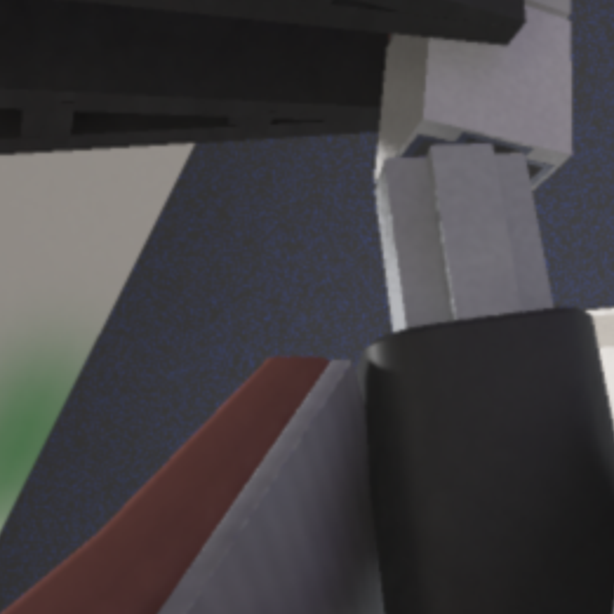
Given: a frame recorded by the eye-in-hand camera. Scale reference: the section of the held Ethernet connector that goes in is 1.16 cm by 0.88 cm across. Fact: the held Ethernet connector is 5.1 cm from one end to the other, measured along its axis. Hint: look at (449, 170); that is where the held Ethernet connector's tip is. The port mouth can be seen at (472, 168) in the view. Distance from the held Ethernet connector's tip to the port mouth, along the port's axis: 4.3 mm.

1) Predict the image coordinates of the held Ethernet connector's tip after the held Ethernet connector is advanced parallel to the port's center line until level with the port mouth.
(452, 127)

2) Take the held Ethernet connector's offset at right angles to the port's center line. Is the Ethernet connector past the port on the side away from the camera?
No

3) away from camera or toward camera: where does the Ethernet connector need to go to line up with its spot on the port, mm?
away from camera, 7.7 mm

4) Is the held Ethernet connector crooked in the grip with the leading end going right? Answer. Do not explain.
No

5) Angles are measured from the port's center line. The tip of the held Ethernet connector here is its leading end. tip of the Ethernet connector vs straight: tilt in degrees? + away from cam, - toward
-4°

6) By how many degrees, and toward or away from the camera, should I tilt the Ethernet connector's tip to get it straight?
4 degrees, away from the camera.

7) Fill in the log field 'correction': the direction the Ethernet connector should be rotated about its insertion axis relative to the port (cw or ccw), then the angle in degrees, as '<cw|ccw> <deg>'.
cw 11

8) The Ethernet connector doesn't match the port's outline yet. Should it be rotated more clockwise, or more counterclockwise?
It should be rotated more clockwise.

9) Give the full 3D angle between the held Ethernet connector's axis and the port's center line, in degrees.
11
